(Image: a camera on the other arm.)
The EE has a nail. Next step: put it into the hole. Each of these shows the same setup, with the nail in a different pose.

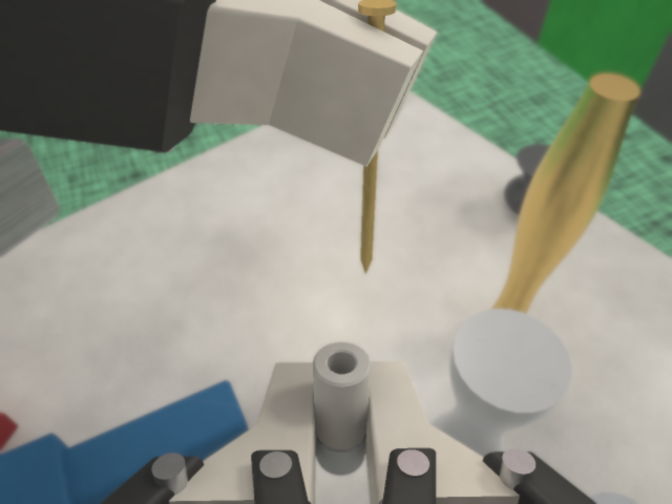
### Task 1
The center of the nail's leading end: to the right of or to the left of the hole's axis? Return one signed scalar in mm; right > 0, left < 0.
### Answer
3.7
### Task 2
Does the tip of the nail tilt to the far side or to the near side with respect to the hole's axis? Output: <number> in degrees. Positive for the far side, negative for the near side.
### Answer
1
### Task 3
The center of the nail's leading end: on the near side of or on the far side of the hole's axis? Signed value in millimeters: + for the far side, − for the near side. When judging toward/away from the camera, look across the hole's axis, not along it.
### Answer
20.9
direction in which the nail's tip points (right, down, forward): [0.00, 0.79, 0.61]

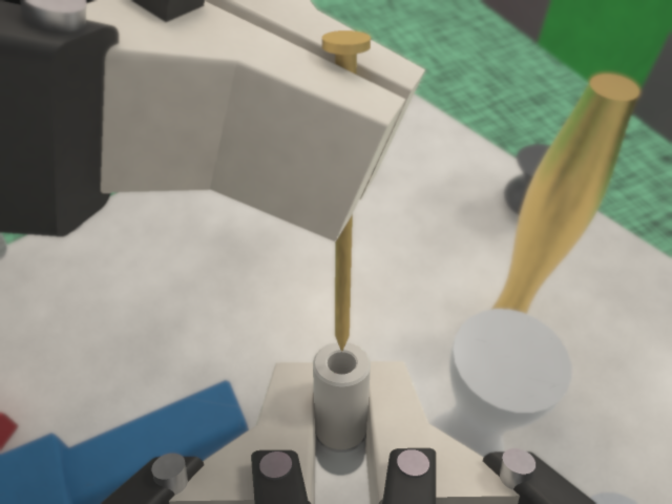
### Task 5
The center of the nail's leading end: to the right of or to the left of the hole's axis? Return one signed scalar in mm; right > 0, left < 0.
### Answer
0.0
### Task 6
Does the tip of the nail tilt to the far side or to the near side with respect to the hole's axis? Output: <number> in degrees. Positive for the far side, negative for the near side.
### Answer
0
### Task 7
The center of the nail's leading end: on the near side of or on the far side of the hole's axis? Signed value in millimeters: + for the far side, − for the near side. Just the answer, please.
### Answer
0.0
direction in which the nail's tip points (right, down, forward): [0.00, 0.79, 0.61]

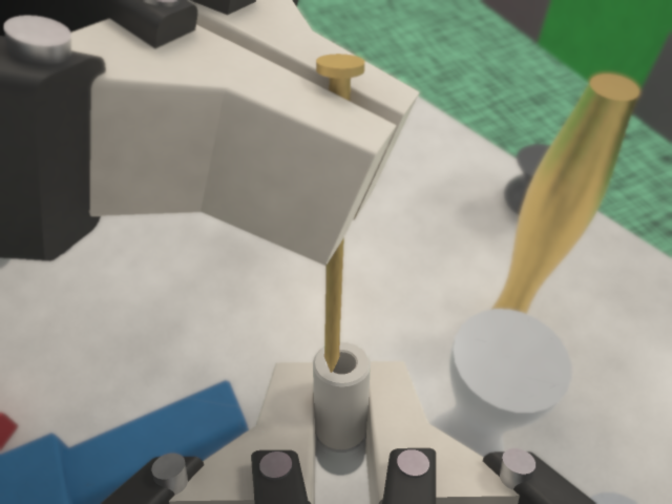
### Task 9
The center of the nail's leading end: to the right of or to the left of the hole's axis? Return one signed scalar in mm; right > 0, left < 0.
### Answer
-1.7
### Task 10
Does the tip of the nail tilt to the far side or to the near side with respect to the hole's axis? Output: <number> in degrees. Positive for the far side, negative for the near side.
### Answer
-1
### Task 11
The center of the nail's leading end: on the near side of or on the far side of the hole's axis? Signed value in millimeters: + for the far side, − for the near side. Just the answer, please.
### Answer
-2.8
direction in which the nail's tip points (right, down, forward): [-0.03, 0.81, 0.59]

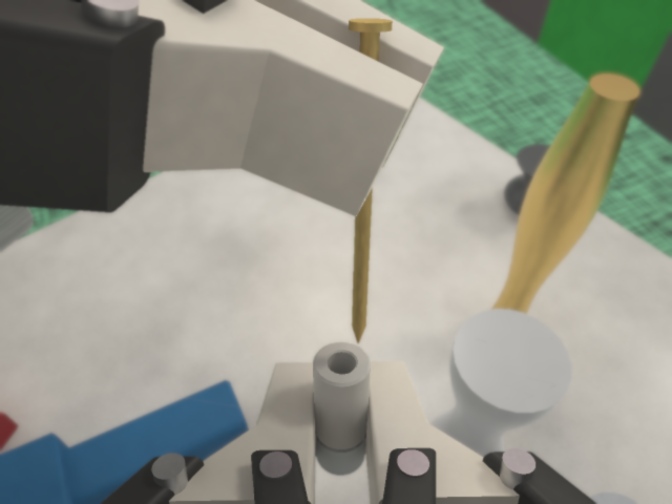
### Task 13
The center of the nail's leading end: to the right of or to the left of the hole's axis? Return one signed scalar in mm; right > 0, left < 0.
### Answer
2.6
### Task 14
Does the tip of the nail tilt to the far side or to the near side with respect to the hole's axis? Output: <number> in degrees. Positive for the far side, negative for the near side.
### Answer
-8
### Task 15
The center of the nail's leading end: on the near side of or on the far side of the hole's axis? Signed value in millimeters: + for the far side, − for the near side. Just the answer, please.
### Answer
1.7
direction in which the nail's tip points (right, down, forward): [-0.01, 0.87, 0.49]

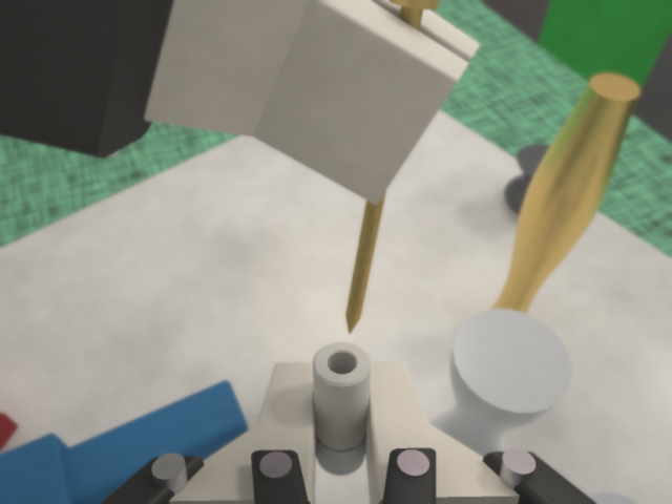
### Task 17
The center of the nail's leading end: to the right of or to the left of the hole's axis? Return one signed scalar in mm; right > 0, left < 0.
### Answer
1.2
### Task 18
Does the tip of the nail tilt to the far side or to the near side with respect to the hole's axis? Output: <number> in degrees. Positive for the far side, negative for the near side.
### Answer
-2
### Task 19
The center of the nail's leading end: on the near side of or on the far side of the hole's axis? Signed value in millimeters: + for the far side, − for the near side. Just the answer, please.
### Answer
-0.4
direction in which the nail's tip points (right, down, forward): [-0.13, 0.81, 0.57]
